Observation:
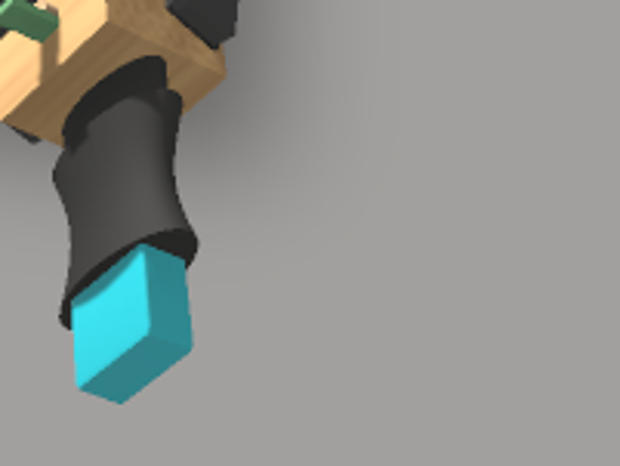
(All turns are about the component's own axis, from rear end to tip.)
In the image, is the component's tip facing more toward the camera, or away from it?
Toward
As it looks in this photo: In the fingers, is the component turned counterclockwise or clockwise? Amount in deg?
Counterclockwise, 16°
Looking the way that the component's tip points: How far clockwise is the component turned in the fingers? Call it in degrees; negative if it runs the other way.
16
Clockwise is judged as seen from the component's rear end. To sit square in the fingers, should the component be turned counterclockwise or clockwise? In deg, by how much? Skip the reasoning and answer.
Counterclockwise, 16°
